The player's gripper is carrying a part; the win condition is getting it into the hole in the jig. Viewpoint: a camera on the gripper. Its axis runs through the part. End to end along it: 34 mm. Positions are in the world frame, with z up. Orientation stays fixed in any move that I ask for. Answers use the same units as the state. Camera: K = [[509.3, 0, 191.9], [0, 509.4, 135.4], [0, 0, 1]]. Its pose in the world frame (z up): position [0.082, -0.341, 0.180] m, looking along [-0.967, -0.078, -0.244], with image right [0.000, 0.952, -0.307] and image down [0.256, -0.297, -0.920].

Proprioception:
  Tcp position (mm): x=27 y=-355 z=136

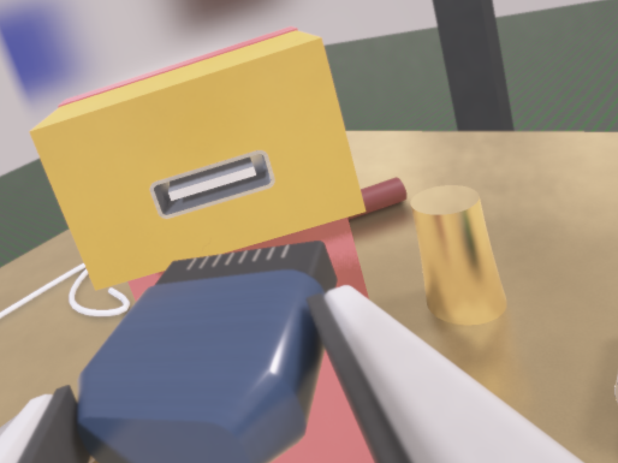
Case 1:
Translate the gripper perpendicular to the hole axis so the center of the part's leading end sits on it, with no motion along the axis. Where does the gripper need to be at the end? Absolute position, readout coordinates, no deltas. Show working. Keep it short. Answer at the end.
Now at x=27 y=-355 z=136
Move by x=0 y=-5 z=0
x: 27 + 0 = 27
y: -355 - 5 = -360
z: 136 + 0 = 136
So: x=27 y=-360 z=136
